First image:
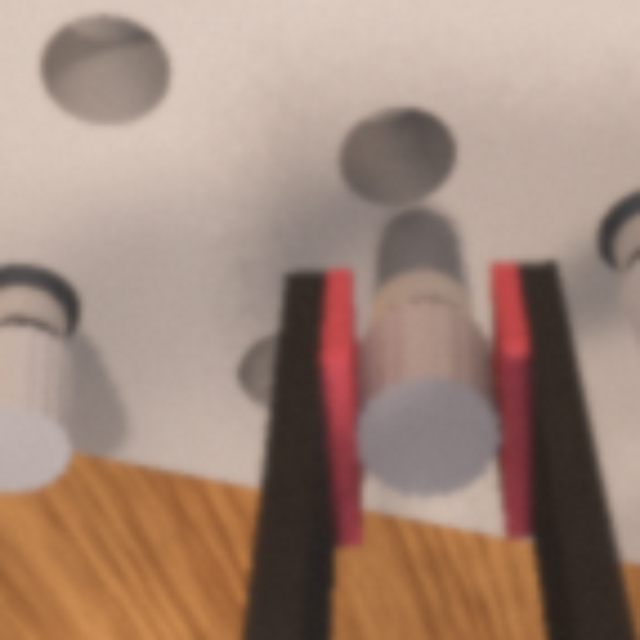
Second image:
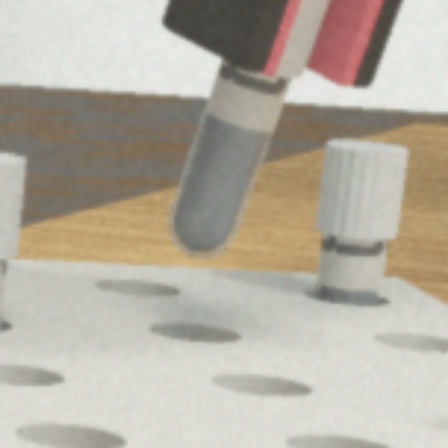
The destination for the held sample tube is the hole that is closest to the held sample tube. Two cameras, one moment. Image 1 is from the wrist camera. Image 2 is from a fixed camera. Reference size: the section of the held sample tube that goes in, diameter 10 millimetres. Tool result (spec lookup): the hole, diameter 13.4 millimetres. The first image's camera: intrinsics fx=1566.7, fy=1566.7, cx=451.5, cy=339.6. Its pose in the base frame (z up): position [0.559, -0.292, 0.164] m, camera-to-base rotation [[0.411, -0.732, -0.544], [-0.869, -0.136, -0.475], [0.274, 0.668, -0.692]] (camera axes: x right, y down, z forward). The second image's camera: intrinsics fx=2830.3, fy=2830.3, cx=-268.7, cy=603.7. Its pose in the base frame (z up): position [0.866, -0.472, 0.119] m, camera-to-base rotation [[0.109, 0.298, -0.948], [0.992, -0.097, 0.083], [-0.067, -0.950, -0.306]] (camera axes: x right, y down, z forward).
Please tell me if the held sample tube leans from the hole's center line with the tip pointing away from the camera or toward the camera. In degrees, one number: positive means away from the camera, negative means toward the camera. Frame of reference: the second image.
4
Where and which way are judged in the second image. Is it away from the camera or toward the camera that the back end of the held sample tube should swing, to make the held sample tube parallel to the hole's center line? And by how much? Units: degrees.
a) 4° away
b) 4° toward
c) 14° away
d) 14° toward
a
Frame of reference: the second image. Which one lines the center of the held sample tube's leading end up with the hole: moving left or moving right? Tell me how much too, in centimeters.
Right, 0.18 cm
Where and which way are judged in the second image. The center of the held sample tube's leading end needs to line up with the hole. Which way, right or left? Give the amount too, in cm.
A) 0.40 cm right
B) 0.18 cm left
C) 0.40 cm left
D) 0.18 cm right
D
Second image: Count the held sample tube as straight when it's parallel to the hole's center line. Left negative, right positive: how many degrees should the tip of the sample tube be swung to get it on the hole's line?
12°
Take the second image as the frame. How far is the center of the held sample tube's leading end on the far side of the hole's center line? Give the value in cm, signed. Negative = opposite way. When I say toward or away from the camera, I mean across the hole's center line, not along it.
0.09
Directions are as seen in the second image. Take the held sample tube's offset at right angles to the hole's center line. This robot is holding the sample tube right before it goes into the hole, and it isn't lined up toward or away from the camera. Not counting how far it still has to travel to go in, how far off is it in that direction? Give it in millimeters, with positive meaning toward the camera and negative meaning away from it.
-0.9 mm
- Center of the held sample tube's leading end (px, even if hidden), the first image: x=418, y=226
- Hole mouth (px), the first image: x=398, y=157
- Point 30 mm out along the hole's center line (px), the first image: x=437, y=327
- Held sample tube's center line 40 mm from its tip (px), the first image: x=427, y=425
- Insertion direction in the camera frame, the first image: [-0.15, -0.64, 0.75]
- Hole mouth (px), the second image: x=195, y=332
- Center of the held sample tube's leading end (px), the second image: x=191, y=255
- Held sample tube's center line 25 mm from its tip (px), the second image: x=249, y=88
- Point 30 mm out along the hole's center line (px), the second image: x=219, y=123
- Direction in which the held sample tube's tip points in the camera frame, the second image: [-0.26, 0.88, 0.38]
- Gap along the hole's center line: 1.09 cm
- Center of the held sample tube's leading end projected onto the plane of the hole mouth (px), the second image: x=183, y=330
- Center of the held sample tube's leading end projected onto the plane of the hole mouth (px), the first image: x=405, y=170
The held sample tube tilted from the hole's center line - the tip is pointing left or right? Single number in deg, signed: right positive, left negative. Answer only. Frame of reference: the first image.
5
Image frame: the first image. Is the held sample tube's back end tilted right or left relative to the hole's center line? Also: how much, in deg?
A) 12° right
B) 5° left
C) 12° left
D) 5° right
B
